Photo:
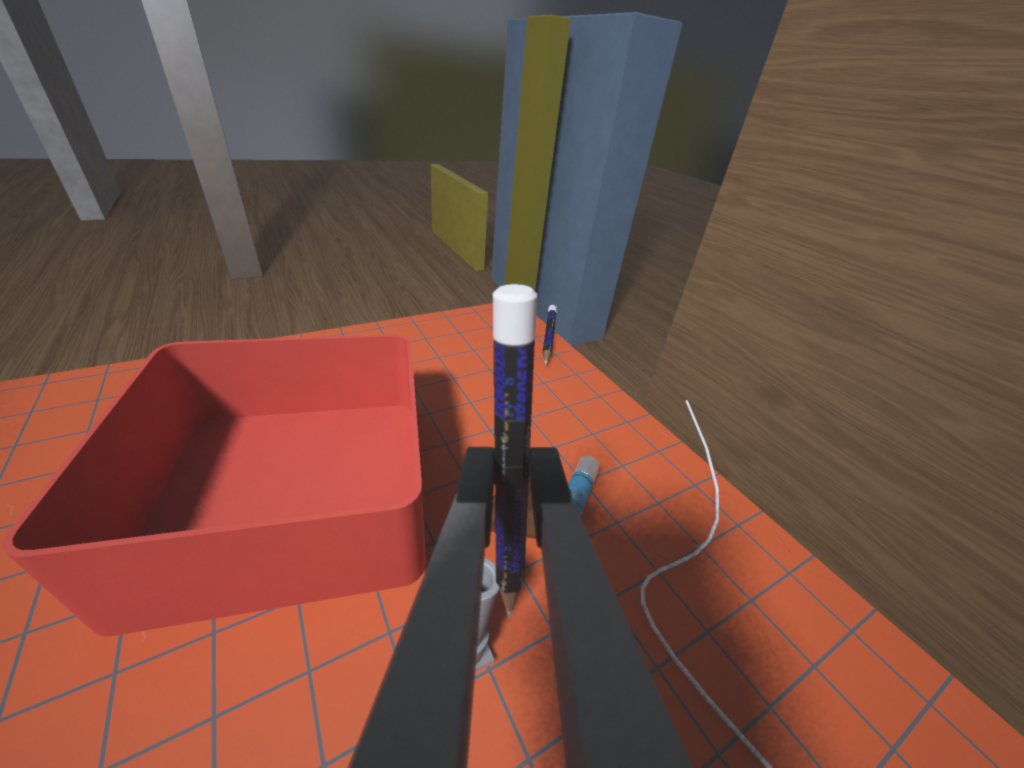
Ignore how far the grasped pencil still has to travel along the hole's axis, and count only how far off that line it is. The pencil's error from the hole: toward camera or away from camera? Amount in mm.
Toward camera, 13 mm.
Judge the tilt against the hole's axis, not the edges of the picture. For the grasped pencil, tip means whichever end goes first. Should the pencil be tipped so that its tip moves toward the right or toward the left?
Its tip should move toward the left.
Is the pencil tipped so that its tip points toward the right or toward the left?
Its tip points toward the right.
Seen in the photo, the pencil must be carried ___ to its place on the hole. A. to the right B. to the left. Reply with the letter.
B
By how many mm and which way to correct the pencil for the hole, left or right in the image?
15 mm left
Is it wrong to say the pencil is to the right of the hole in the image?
No
